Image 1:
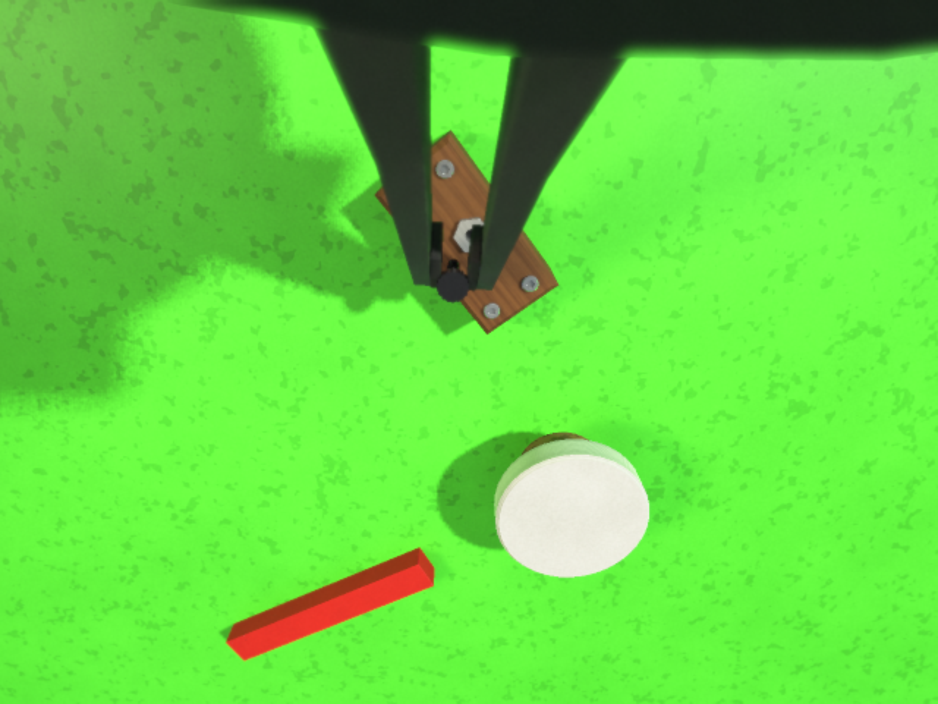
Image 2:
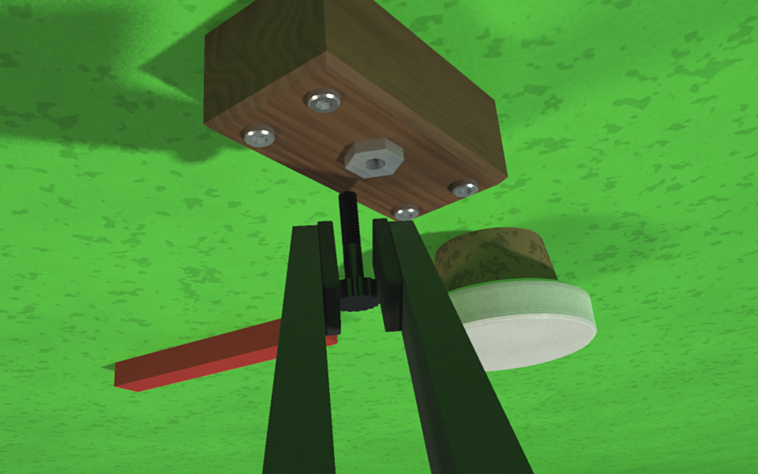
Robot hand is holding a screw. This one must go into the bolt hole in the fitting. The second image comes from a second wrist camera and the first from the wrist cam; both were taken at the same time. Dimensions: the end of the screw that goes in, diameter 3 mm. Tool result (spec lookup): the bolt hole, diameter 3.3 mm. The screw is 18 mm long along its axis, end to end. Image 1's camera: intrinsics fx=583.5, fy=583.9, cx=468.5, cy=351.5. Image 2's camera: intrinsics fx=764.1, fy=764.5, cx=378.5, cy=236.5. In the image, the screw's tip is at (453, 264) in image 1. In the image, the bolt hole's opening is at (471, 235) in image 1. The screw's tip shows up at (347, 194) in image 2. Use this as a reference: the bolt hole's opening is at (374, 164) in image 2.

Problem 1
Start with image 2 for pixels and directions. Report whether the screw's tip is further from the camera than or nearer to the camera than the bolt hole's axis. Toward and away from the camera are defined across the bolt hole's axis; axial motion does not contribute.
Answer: Further

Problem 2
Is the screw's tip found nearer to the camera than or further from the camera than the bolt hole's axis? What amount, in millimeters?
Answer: 6.8 mm further

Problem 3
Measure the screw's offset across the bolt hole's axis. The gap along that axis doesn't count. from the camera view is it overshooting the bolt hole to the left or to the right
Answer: to the left

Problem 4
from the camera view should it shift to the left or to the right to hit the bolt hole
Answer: to the right

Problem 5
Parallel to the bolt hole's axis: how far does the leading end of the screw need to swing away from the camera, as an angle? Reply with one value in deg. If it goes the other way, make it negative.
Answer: 0

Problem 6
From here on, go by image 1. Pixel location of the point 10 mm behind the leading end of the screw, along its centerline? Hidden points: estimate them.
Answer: (453, 276)

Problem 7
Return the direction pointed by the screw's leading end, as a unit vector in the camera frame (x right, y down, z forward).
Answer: [-0.02, -0.41, 0.91]

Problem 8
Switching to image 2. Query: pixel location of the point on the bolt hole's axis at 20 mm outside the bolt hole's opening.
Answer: (386, 288)

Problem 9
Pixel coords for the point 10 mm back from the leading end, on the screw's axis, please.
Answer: (352, 253)

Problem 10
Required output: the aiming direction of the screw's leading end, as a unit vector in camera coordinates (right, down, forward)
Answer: [-0.09, -0.91, 0.41]

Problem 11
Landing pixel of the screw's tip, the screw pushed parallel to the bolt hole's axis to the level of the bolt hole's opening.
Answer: (346, 188)

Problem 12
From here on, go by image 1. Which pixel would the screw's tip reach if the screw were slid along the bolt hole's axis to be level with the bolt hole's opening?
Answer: (453, 263)
